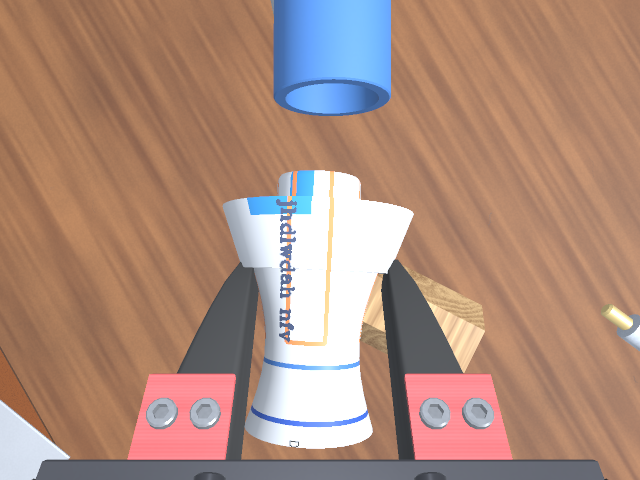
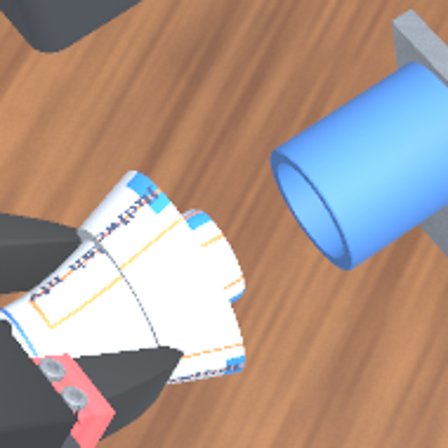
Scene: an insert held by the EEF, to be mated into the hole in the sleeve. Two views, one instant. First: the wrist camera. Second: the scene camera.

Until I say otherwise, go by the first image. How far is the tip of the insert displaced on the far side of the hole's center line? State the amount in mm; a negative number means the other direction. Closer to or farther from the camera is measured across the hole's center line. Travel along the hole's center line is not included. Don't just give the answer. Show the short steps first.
The first image: tip at (319, 179), hole at (332, 99)
The second image: tip at (219, 251), hole at (310, 211)
Let g be the gap along the axis, d the offset away from the first image's camera, and s the offset to the right in the first image
s ≈ -3.3 mm
In the first image it looks 19.8 mm out along the axis: 0.95 g + 0.31 d = 19.8
In the second image it looks -3.4 mm across the axis (down is positive): 0.51 d + 0.86 s = -3.4
Solving: g = 21.2 mm, d = -1.1 mm
So: -1.1
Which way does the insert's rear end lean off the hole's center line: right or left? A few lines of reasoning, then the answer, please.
Tip at (319, 179)
50 mm back along its center line: (311, 375)
If it were straight, that would be at (319, 373)
The difference has a component of 8.3 px left
At about 3.93 px/mm, that's 8.3 / 3.93 = 2.1 mm
Its rear end leans asin(2.1 / 50) = 2° that way, so its tip points right
So: Left
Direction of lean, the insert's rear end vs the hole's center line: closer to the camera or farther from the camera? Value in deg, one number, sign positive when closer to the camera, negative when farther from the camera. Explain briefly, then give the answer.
If it were straight, the insert would be seen about 81° from end-on
It's seen about 78° from end-on
Its rear end leans 81 - 78 = 3° closer to the camera, so its tip points farther from the camera
So: 3
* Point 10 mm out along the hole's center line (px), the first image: (332, 137)
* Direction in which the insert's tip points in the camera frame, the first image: [0.04, -1.00, 0.08]
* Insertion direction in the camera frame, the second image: [0.76, -0.49, 0.42]
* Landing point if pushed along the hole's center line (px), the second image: (301, 198)
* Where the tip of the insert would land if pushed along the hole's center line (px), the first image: (319, 98)
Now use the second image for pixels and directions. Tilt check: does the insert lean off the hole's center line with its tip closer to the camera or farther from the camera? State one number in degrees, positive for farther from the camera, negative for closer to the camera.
1
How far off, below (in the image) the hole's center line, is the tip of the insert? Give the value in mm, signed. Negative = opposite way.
-3.4
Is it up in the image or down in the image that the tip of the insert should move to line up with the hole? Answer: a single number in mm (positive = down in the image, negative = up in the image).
3.4
